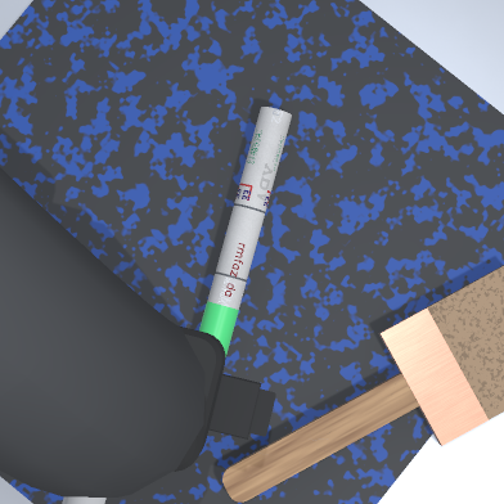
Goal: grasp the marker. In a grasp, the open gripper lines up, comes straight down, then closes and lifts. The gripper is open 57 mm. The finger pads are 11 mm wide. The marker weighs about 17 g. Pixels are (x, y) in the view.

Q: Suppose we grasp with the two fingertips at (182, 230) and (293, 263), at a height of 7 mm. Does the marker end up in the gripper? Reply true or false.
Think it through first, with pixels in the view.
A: Way in: clear.
The fingers overlap it by 9 mm from their tips.
Width at the pads: 15 mm
Once gripped, the pads press on it head-on.
Weight: about 17 g
Center of mass: (239, 247), 1 mm horizontally from the middle of where it's gripped
The pads can hold that.
Answer: true
